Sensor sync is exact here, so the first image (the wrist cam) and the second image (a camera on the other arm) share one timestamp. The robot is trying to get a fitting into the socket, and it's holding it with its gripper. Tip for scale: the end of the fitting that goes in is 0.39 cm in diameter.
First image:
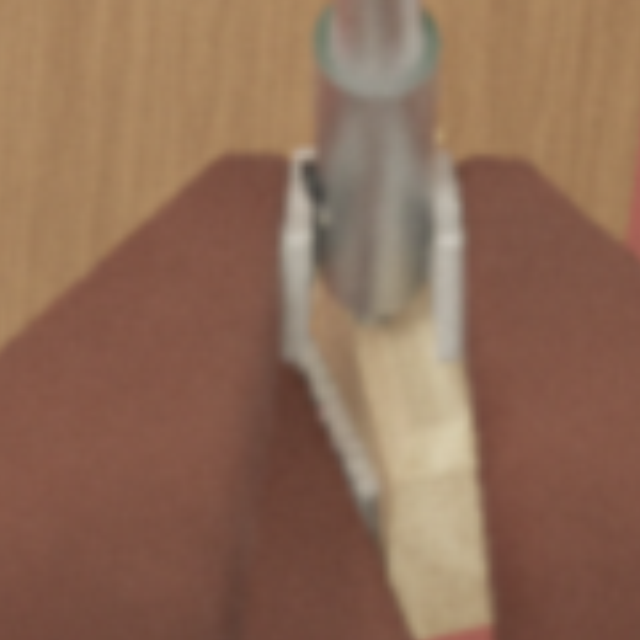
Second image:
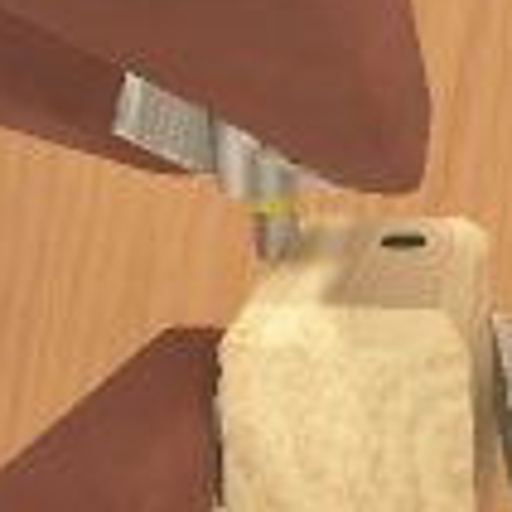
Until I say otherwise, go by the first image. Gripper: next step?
Tilt the fitting's rear end 8.4° farther from the camera, pivoting on its leading end. Shift the fitting 0.9 cm right and 0.8 cm farther from the camera. Then slide it straight in.
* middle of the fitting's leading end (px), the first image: (371, 307)
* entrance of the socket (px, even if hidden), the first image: (472, 241)
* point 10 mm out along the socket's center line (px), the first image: (476, 162)
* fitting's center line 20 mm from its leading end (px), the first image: (374, 169)
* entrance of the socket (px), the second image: (404, 241)
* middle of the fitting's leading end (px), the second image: (277, 252)
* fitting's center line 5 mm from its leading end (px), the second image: (272, 199)
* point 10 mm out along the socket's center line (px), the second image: (400, 133)
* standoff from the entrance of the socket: 0.0 cm
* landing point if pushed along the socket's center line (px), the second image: (277, 257)
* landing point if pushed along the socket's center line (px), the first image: (371, 311)
